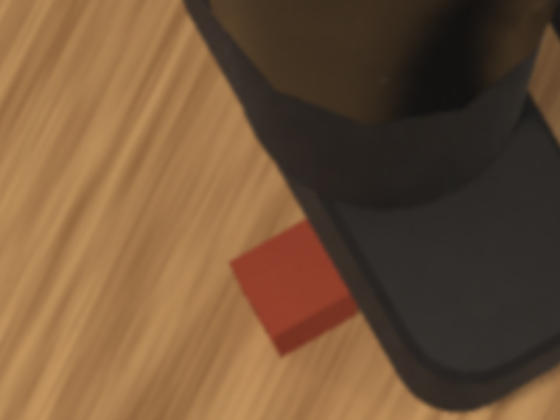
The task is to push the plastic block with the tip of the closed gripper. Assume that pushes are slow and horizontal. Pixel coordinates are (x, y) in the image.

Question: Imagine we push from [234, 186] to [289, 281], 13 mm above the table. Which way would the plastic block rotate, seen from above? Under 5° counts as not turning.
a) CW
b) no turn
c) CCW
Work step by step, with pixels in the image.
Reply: In the image, it goes mostly down.
The center of mass is at [295, 289]. Projected to the push's height, it's at [296, 293].
The push's line passes through the center of mass.
Pushing down, through the center of mass, slides it with almost no turn.
Answer: b
